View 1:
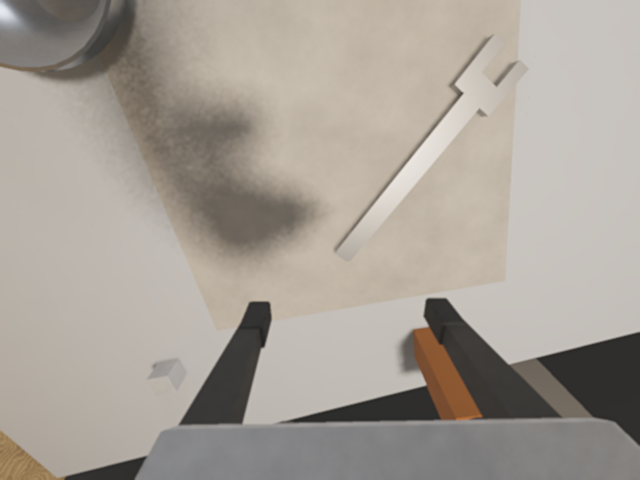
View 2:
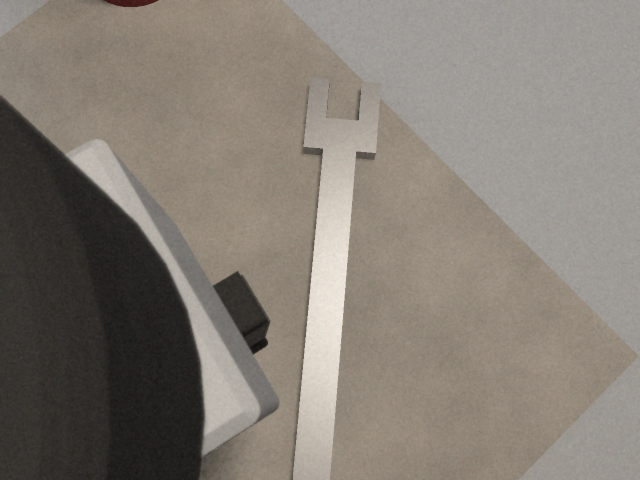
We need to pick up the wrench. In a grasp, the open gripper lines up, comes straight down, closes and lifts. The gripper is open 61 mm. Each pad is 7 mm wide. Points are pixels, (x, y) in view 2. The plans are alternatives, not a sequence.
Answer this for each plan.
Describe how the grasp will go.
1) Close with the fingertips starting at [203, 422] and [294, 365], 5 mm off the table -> A finger hits the wrench on the way in.
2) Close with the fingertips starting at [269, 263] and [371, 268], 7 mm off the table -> It's held firmly, and lifts cleanly.
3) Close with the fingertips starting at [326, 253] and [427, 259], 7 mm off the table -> A finger hits the wrench on the way in.
